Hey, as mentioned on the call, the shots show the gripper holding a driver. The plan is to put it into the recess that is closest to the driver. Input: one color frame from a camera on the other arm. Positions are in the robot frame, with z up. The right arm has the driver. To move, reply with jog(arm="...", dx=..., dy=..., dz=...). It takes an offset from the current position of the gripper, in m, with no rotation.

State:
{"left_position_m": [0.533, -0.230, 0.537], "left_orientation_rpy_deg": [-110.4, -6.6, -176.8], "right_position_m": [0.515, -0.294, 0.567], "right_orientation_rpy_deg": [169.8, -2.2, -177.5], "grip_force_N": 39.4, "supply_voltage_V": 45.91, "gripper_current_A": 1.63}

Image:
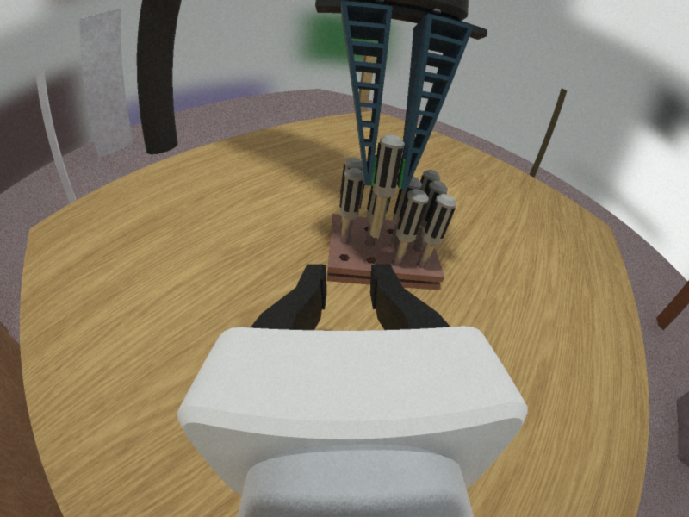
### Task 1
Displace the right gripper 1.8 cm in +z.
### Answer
jog(arm="right", dx=0.000, dy=0.000, dz=0.018)
